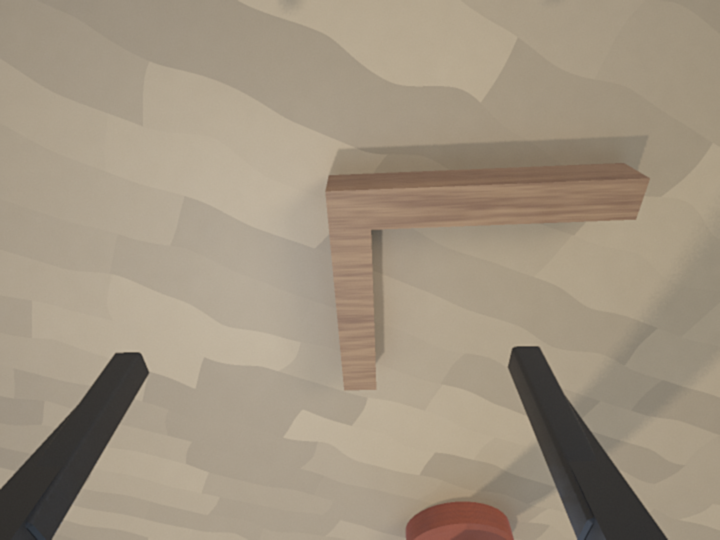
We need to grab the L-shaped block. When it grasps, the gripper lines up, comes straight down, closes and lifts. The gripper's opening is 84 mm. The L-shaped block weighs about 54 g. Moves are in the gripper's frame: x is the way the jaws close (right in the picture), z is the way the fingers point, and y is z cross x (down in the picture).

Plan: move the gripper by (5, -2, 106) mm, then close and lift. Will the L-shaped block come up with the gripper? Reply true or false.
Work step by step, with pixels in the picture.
Open fingertips: (261, 188) and (449, 184)
Their height above the table: 9 mm
Way in: a finger hits the L-shaped block at (467, 198).
Answer: false
